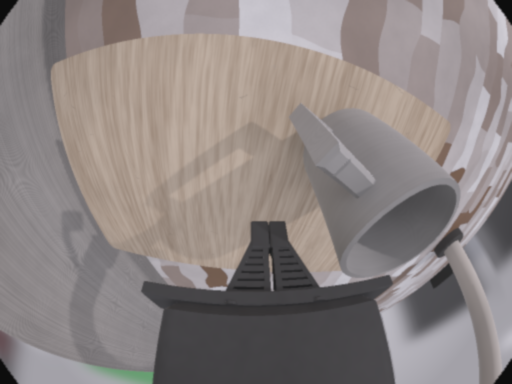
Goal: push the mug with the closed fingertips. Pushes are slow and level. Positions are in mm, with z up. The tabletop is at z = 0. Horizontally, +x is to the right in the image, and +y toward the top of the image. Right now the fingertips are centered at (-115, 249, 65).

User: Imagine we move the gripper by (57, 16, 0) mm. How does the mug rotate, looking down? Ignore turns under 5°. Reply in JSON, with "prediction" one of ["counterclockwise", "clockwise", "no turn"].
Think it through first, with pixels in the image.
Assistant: The push goes from (267, 226) to (365, 203).
In the image, it goes mostly right.
The center of mass is at (364, 176). Projected to the push's height, it's at (381, 199).
The push's line passes through the center of mass.
Pushing right, through the center of mass, slides it with almost no turn.
Answer: {"prediction": "no turn"}

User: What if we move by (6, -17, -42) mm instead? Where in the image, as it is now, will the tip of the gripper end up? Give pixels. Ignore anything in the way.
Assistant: (271, 199)

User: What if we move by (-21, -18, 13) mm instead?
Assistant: (232, 262)

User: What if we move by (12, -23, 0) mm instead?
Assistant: (284, 247)

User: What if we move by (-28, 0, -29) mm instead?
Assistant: (224, 194)

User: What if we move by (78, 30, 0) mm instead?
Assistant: (400, 184)
